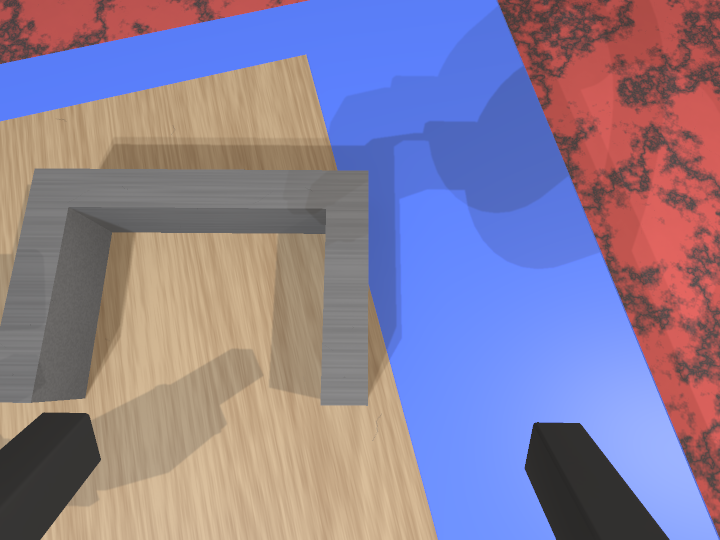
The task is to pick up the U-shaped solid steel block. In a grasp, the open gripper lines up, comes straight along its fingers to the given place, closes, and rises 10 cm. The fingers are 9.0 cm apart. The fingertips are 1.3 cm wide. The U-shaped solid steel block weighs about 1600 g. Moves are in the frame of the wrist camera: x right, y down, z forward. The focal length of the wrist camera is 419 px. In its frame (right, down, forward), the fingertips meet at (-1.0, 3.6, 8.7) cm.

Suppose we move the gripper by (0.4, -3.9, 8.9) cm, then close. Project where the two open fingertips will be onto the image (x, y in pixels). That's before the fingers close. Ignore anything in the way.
(237, 259) and (451, 263)

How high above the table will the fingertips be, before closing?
3.7 cm

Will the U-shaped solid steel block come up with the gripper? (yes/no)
no

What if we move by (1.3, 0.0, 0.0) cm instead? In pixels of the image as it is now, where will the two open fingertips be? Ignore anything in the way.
(158, 438) and (591, 446)

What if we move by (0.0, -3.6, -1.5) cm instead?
(42, 263) and (562, 272)

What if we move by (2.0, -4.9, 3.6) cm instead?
(240, 220) and (548, 226)

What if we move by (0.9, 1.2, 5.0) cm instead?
(219, 413) and (494, 418)

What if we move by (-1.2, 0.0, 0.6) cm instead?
(56, 427) and (462, 435)

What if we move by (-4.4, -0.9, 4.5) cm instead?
(45, 352) and (329, 357)
